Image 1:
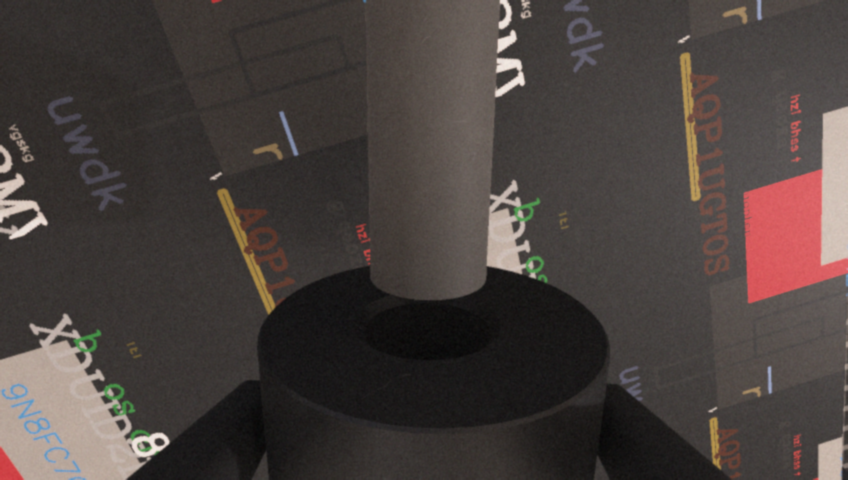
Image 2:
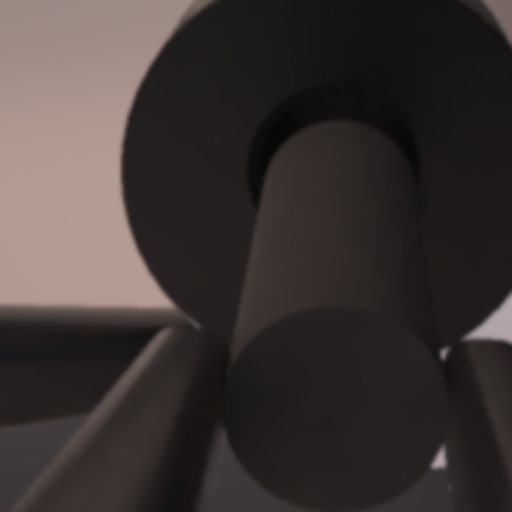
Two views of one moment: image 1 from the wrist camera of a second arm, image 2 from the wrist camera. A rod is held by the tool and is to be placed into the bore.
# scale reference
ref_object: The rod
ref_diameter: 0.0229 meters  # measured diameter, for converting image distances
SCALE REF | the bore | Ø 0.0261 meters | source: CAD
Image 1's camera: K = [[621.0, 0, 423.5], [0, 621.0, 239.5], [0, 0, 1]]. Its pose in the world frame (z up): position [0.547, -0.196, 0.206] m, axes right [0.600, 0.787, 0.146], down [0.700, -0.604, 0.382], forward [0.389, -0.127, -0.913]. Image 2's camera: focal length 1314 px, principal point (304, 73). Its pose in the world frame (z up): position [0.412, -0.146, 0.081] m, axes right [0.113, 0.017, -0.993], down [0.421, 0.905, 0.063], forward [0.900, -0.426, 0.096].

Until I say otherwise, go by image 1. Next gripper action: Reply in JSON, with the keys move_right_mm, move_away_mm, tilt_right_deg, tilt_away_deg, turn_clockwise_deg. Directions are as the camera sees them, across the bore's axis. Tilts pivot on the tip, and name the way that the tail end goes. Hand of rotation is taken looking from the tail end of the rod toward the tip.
{"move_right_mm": 0.0, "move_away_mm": 0.0, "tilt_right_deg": 0, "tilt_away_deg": 0, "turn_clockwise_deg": 0}
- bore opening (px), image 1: (427, 321)
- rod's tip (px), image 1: (428, 275)
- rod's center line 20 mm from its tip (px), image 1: (429, 177)
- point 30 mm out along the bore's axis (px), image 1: (429, 179)
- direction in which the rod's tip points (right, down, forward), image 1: [-0.01, 0.94, 0.34]
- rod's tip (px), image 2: (339, 192)
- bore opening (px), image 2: (340, 172)
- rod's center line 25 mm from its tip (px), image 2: (338, 252)
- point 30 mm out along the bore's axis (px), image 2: (338, 238)
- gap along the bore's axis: 10 mm
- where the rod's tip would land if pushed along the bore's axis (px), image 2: (340, 172)
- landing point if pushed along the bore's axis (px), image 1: (427, 321)
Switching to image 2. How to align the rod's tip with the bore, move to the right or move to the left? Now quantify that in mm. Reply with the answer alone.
0 mm
